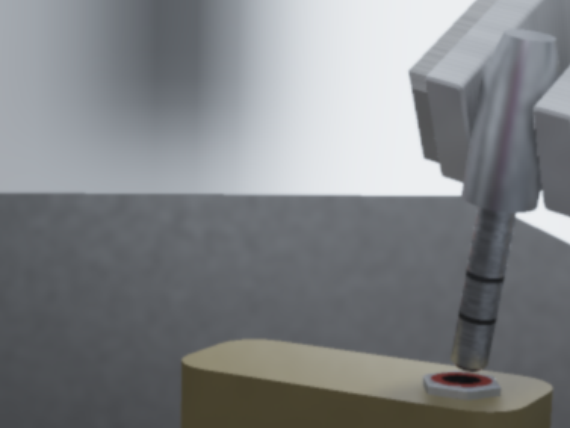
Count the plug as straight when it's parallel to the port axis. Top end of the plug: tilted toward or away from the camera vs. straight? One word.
toward
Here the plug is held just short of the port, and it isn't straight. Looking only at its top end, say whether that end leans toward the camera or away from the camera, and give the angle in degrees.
Toward the camera, 9°
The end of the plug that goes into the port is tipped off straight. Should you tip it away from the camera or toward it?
toward
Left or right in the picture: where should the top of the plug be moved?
Left
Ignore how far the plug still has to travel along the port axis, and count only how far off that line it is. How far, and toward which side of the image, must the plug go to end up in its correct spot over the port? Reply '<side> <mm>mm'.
left 1.0mm
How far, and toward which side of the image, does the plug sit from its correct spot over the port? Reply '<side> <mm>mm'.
right 1.0mm
